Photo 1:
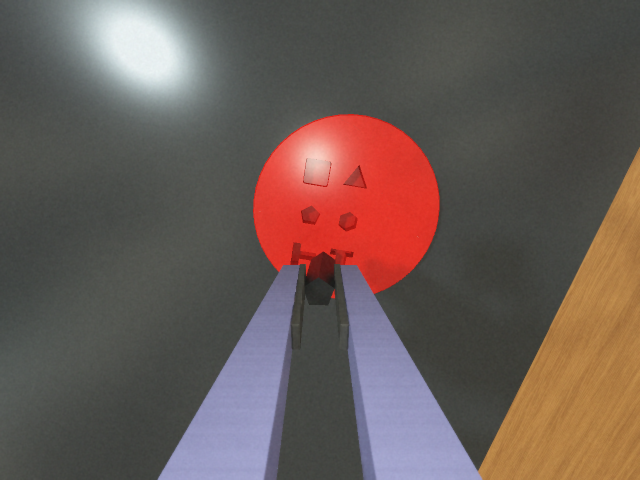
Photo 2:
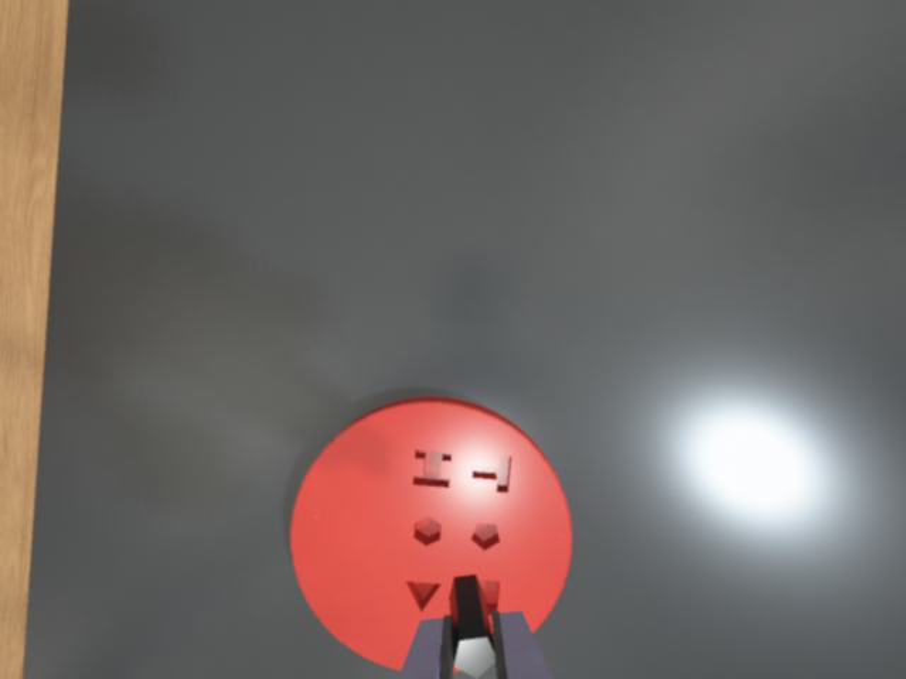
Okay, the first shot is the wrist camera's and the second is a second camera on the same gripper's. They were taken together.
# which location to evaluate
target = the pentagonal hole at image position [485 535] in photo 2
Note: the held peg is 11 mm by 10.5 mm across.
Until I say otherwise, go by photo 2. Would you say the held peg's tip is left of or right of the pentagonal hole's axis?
left

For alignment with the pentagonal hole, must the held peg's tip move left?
no

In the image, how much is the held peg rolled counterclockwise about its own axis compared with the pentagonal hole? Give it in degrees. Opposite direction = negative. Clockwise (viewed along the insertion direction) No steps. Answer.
10

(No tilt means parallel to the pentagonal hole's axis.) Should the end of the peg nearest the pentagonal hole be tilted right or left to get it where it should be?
right

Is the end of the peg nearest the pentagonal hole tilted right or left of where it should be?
left

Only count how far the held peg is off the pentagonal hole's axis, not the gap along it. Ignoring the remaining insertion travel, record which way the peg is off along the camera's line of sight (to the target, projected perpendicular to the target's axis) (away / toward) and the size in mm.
Toward, 10.3 mm

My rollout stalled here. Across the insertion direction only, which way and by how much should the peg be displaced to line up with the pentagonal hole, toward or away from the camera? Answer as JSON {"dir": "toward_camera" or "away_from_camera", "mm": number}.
{"dir": "away_from_camera", "mm": 10.3}

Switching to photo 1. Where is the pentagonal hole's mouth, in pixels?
(310, 215)

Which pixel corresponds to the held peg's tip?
(323, 263)

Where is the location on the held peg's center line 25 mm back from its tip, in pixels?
(319, 287)

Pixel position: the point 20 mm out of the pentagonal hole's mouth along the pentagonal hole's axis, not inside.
(309, 222)

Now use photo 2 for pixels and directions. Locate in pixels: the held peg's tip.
(466, 589)

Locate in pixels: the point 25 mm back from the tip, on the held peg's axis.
(473, 644)

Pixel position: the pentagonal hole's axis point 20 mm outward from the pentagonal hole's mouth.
(487, 560)

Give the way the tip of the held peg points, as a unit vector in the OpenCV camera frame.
[-0.08, -0.08, 0.99]

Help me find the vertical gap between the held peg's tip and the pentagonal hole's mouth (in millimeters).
56.9 mm

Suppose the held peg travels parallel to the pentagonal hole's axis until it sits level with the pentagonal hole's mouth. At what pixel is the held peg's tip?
(467, 512)

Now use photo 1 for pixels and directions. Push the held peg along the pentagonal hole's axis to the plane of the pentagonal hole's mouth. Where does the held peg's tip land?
(321, 232)
